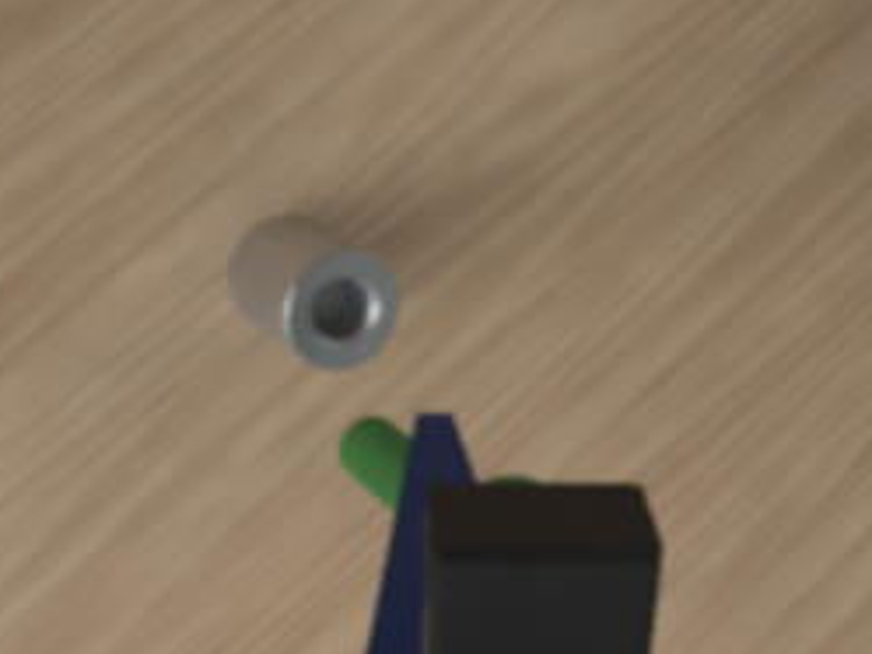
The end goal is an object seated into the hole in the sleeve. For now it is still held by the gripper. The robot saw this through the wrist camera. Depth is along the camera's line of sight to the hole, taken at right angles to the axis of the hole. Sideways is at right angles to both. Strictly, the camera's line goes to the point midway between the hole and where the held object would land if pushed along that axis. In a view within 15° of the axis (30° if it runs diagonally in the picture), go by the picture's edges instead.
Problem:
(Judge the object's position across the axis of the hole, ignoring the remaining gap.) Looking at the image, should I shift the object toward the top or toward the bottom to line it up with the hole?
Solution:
Shift it toward the top of the image.
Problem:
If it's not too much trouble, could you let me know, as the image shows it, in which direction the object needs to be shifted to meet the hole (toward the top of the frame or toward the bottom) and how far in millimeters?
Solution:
Toward the top of the frame, 15.3 mm
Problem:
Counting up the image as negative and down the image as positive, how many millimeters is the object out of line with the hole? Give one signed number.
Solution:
+15.3 mm
